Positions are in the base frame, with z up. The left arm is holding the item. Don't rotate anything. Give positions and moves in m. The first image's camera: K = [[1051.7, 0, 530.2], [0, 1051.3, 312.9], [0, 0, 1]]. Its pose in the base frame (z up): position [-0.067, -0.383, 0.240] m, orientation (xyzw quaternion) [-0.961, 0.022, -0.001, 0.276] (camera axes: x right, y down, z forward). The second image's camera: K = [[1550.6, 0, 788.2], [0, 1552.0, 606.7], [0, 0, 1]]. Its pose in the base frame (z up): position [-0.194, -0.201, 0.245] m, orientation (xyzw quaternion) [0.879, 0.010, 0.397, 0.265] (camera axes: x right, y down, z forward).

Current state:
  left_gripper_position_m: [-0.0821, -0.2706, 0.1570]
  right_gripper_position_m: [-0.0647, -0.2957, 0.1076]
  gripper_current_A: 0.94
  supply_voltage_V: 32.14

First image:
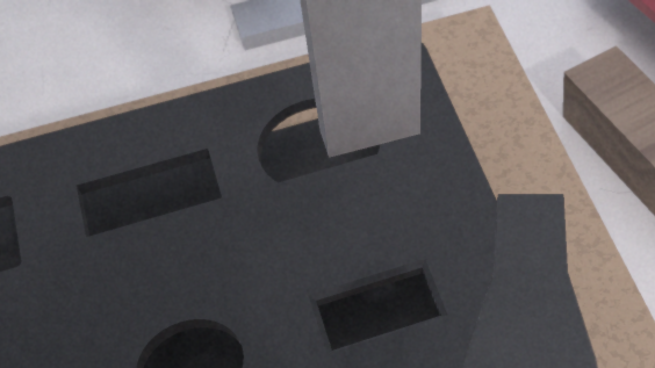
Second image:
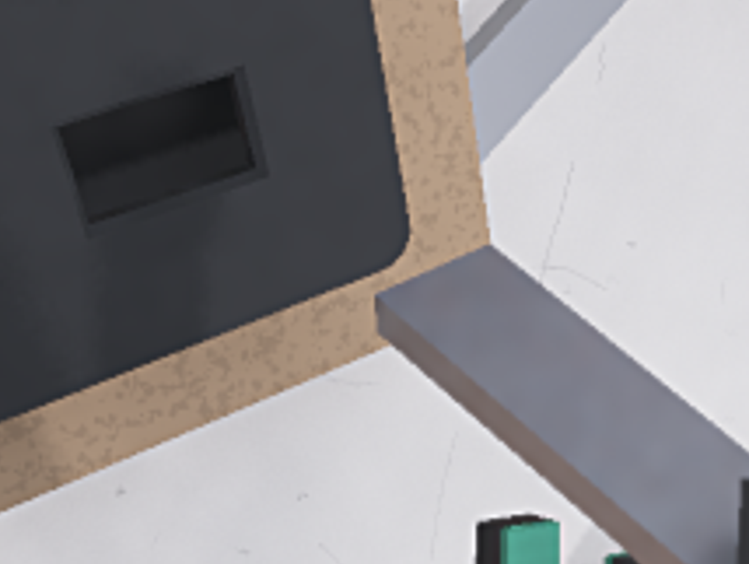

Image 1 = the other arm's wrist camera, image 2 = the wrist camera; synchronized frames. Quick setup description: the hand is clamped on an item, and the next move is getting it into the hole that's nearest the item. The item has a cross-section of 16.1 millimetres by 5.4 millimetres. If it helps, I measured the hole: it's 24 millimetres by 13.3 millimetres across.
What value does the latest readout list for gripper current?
0.94 A

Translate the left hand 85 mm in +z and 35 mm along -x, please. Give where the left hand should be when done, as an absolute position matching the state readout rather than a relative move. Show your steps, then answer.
Now at [-0.0821, -0.2706, 0.1570]
Move by [-0.0350, 0.0000, 0.0850]
x: -0.0821 - 0.0350 = -0.1171
y: -0.2706 + 0.0000 = -0.2706
z: 0.1570 + 0.0850 = 0.2420
Final answer: [-0.1171, -0.2706, 0.2420]

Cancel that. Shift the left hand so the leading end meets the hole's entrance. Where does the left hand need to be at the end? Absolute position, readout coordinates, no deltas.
[-0.0878, -0.2719, 0.1046]
